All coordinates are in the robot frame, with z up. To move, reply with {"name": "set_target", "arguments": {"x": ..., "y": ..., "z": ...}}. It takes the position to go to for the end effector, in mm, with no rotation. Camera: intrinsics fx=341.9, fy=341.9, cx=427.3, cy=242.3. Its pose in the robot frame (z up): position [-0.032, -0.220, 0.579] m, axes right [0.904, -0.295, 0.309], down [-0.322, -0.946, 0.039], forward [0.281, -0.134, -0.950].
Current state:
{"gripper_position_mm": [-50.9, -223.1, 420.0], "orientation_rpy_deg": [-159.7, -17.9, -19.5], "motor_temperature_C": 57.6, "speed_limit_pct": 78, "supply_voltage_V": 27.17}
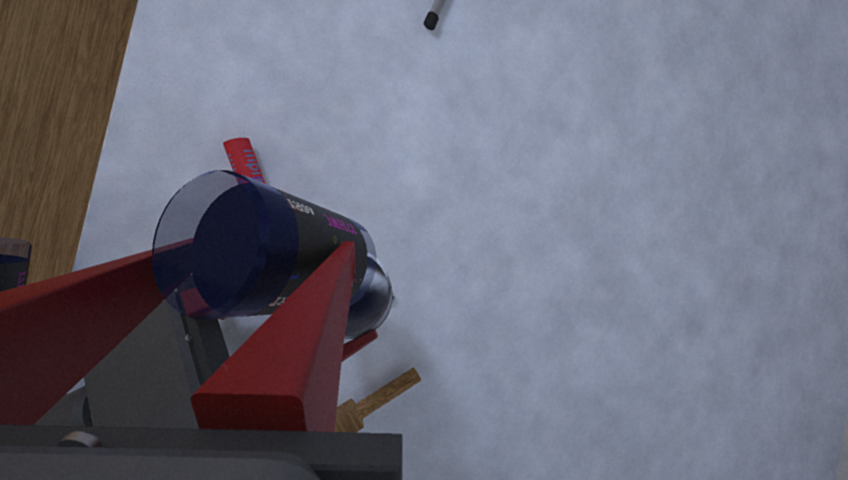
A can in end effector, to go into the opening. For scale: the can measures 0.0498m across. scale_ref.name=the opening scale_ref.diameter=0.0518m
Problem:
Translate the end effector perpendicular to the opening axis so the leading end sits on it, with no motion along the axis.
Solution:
{"name": "set_target", "arguments": {"x": -54.4, "y": -230.5, "z": 423.0}}
